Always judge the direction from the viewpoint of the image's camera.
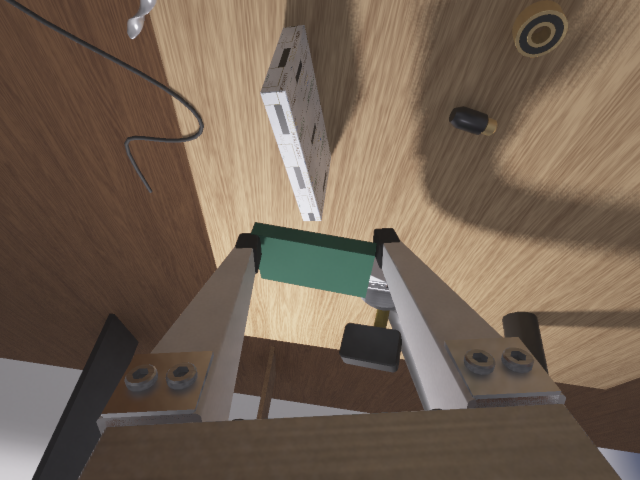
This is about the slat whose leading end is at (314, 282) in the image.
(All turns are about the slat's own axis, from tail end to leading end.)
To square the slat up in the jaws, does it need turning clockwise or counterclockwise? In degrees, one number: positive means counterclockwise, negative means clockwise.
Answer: 14.6
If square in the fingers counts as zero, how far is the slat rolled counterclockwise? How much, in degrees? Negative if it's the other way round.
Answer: -14.6
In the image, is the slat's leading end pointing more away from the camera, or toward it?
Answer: Away
